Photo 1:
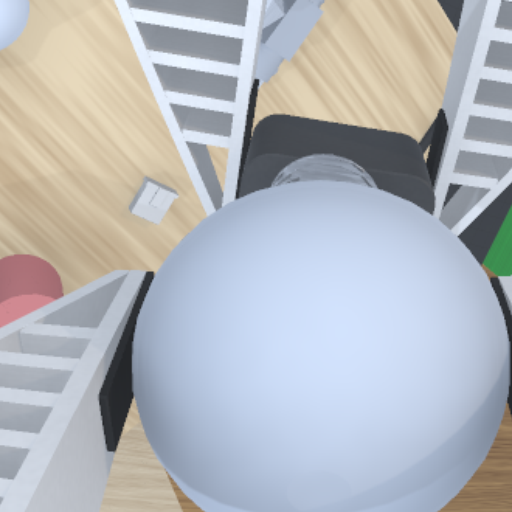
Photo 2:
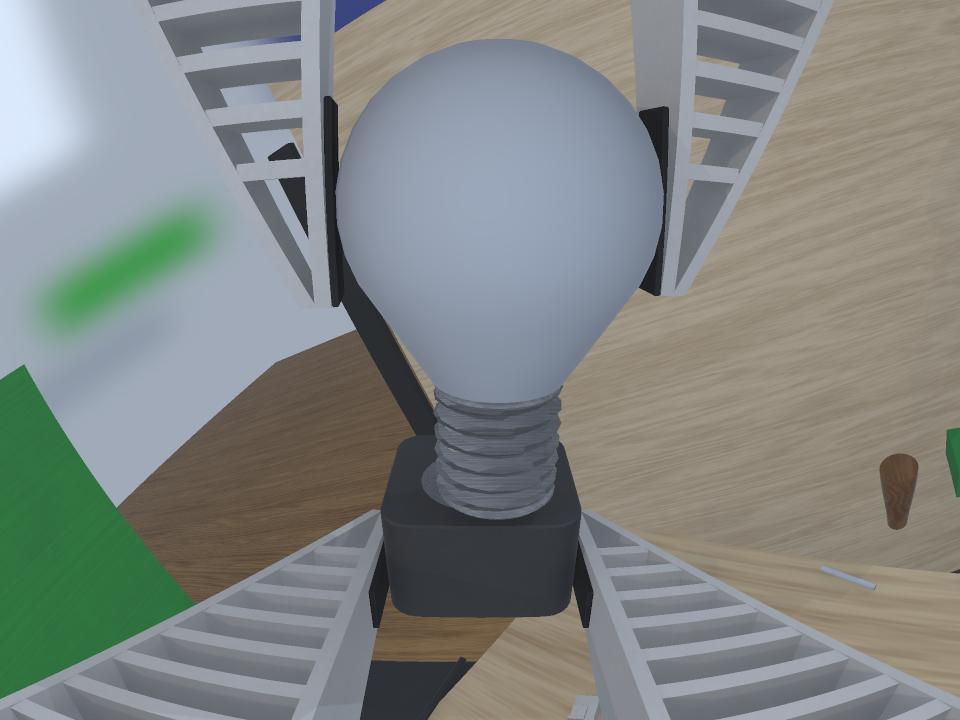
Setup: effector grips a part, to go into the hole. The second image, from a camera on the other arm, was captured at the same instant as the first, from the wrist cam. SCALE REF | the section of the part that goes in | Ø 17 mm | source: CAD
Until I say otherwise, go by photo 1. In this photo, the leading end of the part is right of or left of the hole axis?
Left
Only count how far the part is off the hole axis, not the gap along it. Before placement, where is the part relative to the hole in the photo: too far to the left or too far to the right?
It's too far to the left.
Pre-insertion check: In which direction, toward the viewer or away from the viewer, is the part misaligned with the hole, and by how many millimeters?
Toward the viewer, 7.4 mm
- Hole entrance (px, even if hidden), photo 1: (333, 241)
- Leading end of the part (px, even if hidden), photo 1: (323, 205)
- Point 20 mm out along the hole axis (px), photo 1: (333, 312)
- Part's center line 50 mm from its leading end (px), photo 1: (320, 432)
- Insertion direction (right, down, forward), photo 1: [0.00, -0.25, 0.97]
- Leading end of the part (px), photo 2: (496, 487)
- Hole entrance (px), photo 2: (477, 478)
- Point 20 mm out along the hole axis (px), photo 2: (477, 357)
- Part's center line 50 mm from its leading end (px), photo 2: (499, 110)
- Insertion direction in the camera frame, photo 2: [0.00, 0.95, 0.33]
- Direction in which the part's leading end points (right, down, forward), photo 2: [0.00, 0.95, 0.33]
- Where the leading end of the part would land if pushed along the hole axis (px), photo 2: (496, 504)
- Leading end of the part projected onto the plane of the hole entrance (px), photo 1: (323, 196)
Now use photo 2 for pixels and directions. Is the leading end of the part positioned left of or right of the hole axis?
Right
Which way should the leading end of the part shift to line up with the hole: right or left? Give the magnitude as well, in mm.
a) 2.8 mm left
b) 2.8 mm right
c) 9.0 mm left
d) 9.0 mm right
a
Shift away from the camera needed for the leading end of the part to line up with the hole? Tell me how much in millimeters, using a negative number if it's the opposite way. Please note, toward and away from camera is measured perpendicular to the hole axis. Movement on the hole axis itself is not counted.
+7.1
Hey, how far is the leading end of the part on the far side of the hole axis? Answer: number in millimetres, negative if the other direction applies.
-7.1
